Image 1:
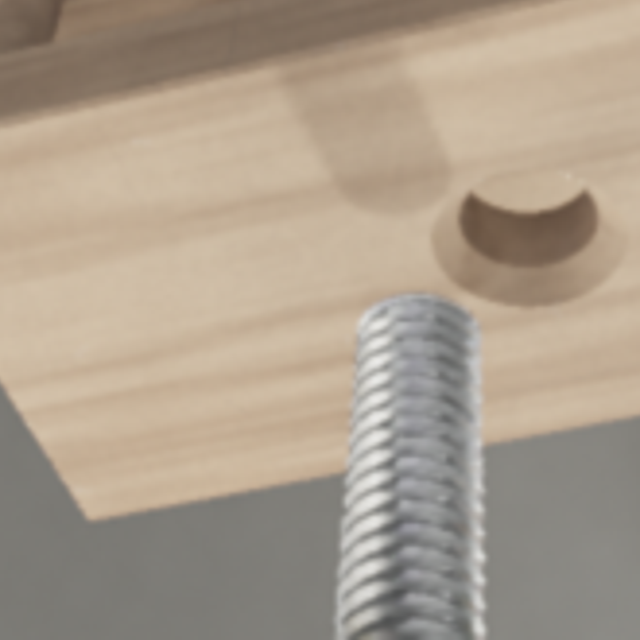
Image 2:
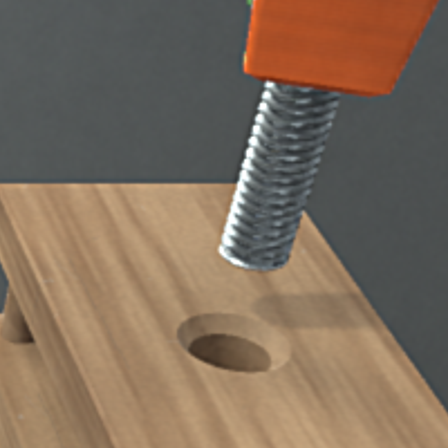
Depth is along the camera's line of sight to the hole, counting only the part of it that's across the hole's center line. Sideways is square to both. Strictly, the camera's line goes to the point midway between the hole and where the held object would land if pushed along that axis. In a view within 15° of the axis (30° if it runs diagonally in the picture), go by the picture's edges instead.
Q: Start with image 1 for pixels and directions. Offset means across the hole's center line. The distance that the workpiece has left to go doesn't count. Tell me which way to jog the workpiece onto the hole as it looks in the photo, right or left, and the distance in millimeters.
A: Right, 7 millimeters
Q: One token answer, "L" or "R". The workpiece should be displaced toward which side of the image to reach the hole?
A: R
